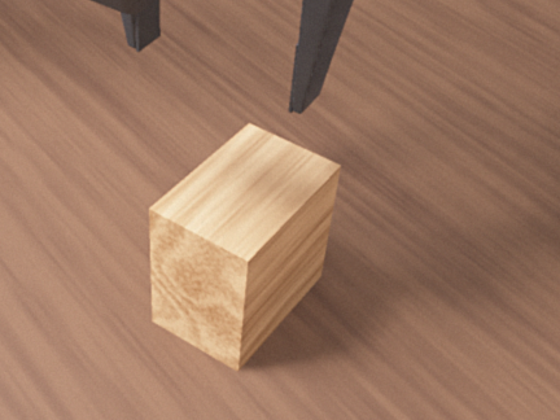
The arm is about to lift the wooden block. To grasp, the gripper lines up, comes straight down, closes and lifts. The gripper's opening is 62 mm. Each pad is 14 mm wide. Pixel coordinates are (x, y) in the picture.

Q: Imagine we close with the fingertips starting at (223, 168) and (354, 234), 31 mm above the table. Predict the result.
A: It's held firmly, and lifts cleanly.
